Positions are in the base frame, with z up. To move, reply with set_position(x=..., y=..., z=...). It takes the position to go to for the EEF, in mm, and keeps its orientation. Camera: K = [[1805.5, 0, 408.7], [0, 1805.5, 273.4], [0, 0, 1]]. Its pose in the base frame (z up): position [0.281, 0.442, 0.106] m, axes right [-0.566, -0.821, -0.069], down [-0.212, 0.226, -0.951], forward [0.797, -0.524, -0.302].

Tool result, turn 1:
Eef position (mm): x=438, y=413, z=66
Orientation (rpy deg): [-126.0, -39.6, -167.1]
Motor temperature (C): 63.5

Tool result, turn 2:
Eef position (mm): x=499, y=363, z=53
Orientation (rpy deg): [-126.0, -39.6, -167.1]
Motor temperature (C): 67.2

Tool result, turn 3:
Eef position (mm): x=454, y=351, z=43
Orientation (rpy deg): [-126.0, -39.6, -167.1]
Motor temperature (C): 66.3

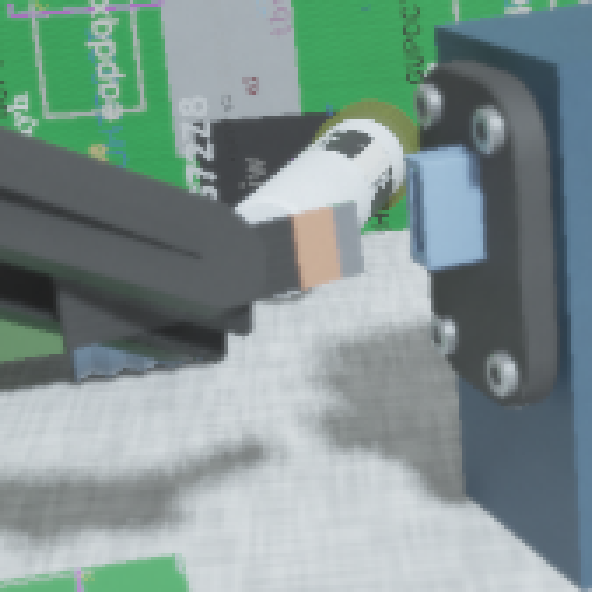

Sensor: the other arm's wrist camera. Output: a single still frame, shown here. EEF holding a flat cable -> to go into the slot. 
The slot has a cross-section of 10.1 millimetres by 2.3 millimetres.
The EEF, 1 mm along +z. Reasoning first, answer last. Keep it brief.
Now at x=454, y=351, z=43
Move by x=0, y=0, z=1
x: 454 + 0 = 454
y: 351 + 0 = 351
z: 43 + 1 = 44
Answer: set_position(x=454, y=351, z=44)

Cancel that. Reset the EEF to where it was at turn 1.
set_position(x=438, y=413, z=66)

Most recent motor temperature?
66.3 C

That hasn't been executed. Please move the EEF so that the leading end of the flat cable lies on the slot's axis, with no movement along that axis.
set_position(x=450, y=352, z=46)
